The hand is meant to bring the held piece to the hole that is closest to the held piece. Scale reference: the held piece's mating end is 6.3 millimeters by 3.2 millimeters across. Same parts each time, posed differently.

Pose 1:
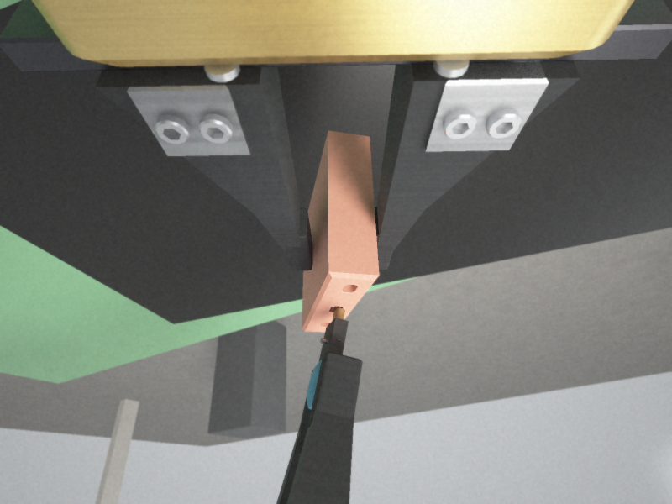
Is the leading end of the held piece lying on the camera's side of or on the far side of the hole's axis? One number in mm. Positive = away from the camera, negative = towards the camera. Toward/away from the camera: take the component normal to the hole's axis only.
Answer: 0.2

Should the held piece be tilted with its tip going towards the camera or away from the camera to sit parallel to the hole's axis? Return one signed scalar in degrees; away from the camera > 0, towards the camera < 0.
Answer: -5
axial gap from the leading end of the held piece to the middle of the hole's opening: 0.5 mm

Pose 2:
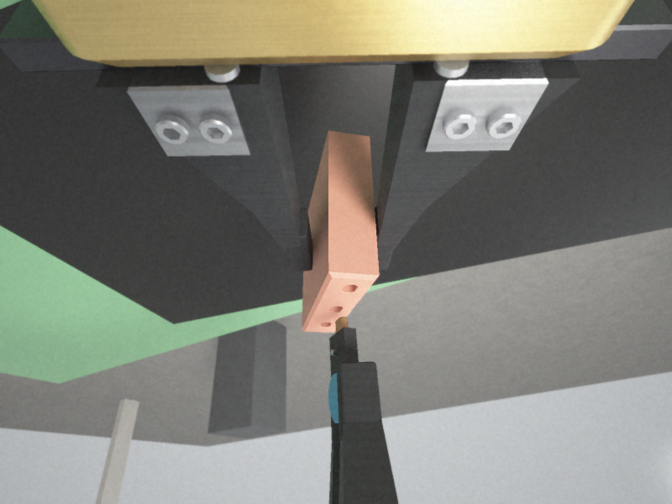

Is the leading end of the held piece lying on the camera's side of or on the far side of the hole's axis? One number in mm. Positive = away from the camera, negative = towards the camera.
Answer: 2.0

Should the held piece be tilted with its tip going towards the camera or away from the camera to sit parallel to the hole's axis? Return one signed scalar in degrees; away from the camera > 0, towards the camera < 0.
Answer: -4
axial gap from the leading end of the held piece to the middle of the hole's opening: 3.1 mm

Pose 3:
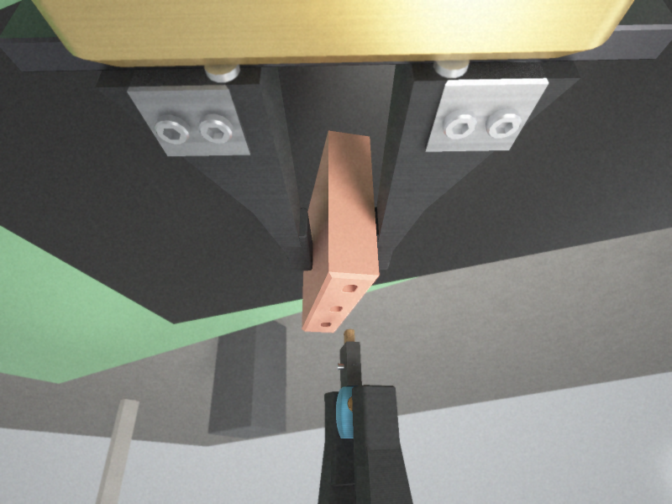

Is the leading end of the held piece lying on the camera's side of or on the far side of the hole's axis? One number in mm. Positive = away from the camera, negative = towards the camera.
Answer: 1.0

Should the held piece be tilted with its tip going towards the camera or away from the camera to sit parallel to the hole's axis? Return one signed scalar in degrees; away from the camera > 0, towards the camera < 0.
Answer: -1
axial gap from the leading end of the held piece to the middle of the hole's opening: 7.7 mm

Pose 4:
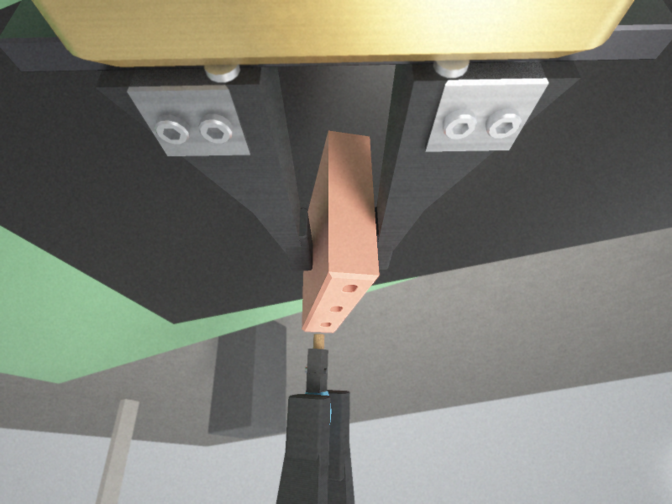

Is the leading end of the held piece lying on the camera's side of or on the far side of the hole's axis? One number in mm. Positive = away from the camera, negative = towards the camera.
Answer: 2.6

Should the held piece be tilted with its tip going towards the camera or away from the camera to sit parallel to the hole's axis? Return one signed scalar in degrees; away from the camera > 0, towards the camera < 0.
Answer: 10
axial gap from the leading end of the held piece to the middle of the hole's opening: 8.3 mm
